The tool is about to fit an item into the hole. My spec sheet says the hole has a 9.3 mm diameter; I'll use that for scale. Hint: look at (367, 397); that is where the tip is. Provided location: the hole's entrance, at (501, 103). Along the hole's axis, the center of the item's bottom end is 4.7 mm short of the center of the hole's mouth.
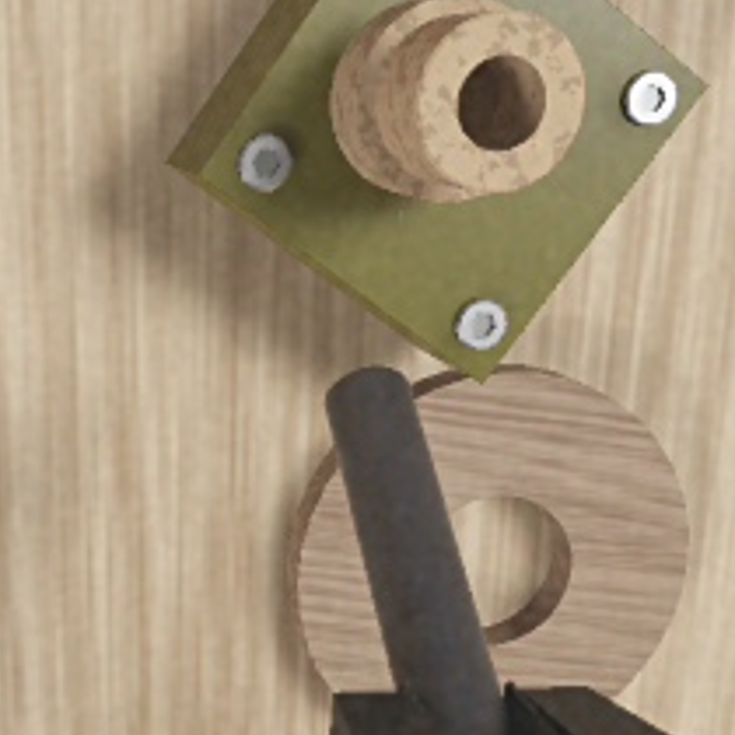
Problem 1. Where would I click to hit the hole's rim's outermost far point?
(542, 119)
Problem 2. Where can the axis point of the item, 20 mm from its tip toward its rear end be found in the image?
(408, 547)
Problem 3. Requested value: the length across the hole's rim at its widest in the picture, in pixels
100
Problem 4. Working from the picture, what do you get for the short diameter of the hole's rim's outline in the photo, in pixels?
87
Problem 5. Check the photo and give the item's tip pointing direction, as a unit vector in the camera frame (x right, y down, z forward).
[-0.08, -0.80, 0.60]
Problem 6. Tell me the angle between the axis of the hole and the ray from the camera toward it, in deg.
20
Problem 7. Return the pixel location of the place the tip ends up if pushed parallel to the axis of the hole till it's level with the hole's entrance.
(354, 388)
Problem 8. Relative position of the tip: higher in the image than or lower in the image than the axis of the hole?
Lower
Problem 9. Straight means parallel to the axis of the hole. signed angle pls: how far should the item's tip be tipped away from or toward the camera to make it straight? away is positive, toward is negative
+12°
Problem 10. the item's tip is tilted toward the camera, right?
yes
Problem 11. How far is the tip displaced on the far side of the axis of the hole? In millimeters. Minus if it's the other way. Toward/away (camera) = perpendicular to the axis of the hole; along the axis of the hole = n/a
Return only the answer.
-3.2
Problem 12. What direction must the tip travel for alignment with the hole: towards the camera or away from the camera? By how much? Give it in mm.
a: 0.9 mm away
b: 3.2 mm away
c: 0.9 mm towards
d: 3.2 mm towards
b
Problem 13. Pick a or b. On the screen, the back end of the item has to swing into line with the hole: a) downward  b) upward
b
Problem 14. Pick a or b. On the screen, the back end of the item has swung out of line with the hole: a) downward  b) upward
a
